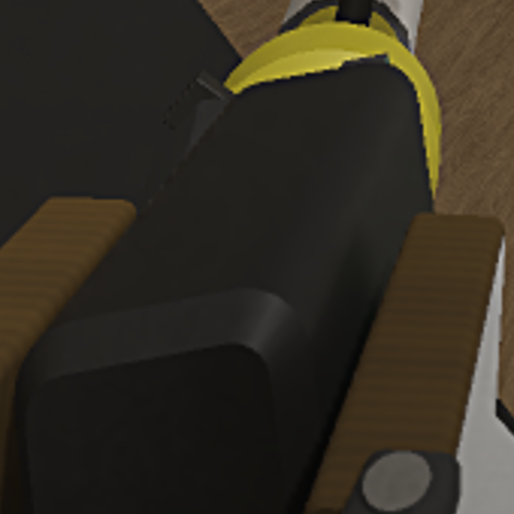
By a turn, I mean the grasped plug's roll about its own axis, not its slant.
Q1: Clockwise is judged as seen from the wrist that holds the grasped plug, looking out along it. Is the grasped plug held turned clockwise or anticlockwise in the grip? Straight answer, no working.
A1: anticlockwise
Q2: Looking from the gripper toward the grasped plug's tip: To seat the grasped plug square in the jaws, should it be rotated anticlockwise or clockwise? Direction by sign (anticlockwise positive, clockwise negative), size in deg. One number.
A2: -12
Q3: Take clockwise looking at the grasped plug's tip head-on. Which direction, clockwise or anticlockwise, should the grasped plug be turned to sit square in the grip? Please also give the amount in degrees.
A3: anticlockwise, 12°
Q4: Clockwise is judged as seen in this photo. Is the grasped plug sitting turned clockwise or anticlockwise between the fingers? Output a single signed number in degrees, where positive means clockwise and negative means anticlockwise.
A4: -12
